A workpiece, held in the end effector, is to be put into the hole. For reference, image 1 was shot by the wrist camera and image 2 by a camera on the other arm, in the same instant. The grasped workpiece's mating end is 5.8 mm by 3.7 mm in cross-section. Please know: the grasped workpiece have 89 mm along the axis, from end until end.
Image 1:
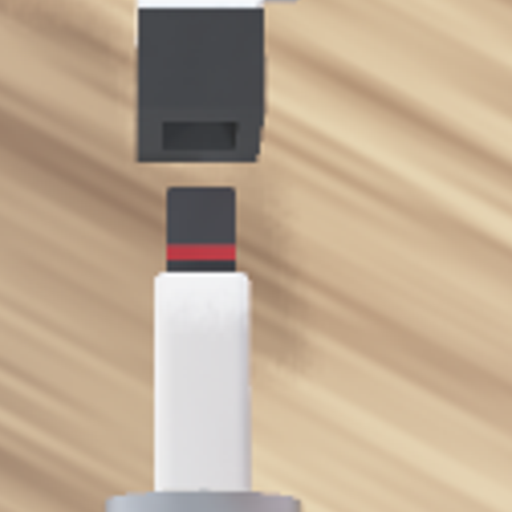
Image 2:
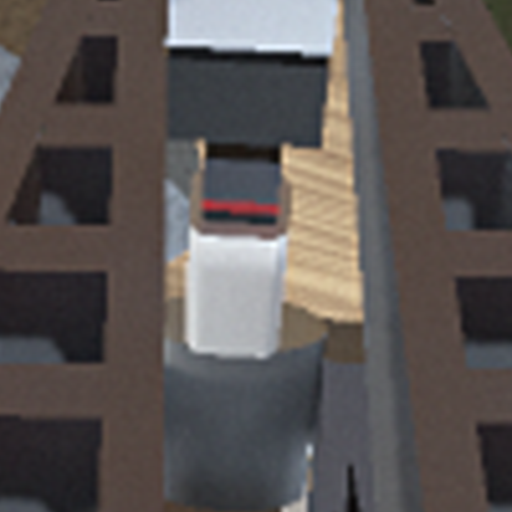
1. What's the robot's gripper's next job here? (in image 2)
It's lined up and straight, so slide it straight in.

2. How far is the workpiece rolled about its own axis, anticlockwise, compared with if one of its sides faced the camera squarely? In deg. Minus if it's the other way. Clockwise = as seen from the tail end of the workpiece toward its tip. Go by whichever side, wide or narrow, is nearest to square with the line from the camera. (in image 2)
0
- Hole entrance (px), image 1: (199, 136)
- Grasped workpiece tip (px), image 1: (200, 198)
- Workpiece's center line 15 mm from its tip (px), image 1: (201, 360)
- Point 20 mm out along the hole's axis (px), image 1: (201, 349)
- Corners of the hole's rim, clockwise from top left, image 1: (163, 122), (237, 122), (234, 149), (162, 149)
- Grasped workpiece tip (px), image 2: (244, 141)
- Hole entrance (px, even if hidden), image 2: (246, 94)
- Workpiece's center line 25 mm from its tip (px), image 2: (234, 308)
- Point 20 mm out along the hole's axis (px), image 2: (238, 240)
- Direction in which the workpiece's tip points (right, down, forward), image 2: [-0.01, -0.65, -0.76]
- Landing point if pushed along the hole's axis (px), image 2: (246, 94)
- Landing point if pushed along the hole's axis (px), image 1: (199, 136)
